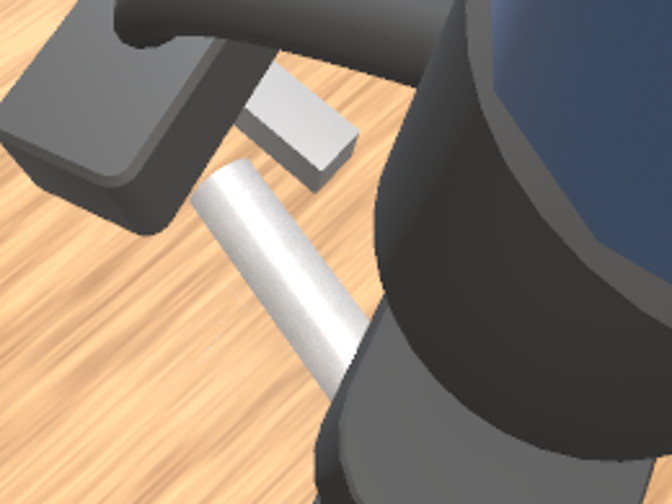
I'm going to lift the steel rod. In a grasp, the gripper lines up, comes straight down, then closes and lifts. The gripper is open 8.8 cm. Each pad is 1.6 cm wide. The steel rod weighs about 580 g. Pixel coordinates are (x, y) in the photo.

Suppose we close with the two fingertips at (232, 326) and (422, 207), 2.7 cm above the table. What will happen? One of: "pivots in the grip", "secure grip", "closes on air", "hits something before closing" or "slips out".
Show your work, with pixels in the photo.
Way in: clear.
The fingers overlap it by 0.3 cm from their tips.
They meet a corner or a slope.
That's too steep for friction to hold.
Answer: slips out
